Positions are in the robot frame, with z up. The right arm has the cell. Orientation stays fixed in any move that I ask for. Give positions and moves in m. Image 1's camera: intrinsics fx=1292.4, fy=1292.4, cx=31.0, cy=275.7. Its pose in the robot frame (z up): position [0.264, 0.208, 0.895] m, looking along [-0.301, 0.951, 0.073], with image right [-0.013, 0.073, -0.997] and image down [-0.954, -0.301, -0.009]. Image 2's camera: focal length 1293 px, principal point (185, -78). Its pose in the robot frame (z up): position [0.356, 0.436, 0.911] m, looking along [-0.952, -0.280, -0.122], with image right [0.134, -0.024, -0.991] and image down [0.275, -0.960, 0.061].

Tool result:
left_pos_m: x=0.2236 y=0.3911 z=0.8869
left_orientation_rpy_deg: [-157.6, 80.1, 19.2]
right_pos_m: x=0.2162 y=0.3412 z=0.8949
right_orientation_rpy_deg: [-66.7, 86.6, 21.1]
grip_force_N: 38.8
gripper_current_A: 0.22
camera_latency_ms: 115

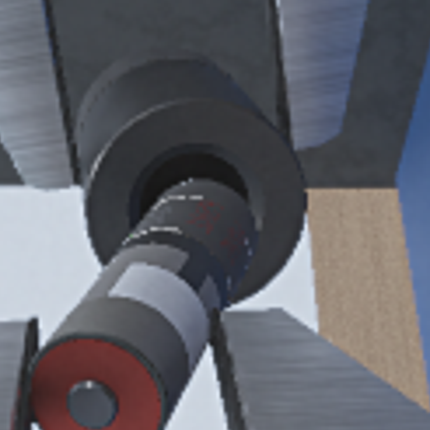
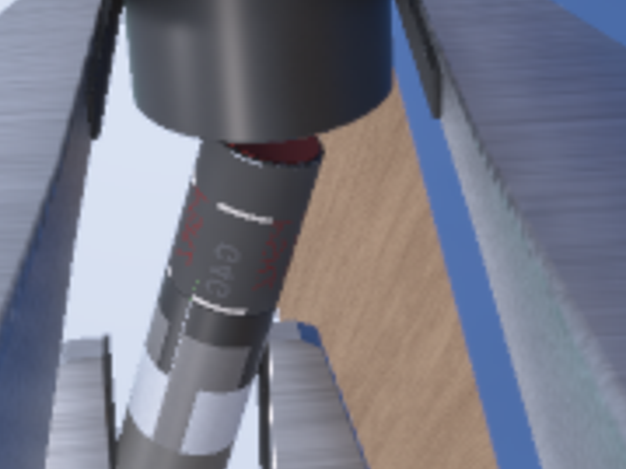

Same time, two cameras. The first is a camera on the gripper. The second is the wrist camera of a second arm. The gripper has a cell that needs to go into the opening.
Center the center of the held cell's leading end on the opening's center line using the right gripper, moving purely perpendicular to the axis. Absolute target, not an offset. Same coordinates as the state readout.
x=0.2175 y=0.3412 z=0.8952
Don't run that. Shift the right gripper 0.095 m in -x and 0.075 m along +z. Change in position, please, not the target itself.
x=-0.0950 y=0.0000 z=0.0750
